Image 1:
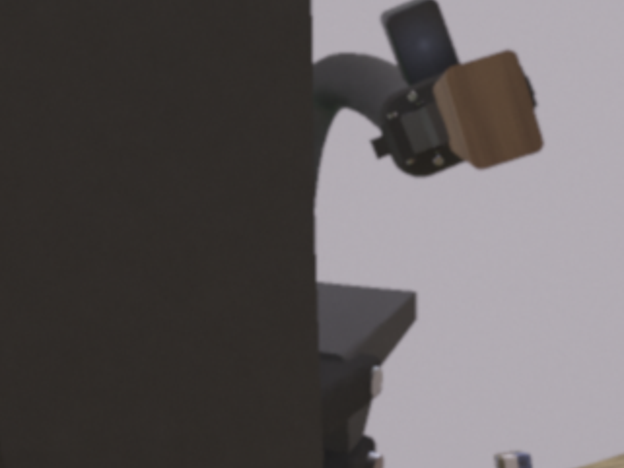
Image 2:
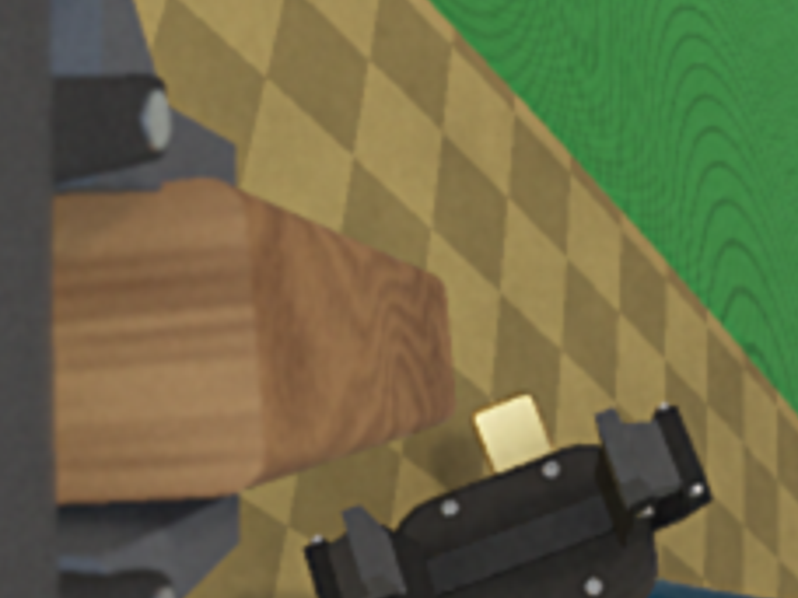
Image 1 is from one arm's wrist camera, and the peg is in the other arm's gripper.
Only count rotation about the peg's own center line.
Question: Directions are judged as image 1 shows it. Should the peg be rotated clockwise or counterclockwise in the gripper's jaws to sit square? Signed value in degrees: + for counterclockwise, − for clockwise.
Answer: +5
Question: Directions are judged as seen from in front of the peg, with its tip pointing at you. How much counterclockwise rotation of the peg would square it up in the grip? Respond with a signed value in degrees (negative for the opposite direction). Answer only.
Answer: +5
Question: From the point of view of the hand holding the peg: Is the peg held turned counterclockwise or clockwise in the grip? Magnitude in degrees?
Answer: 5° counterclockwise
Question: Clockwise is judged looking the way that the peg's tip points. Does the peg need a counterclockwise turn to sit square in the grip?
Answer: no
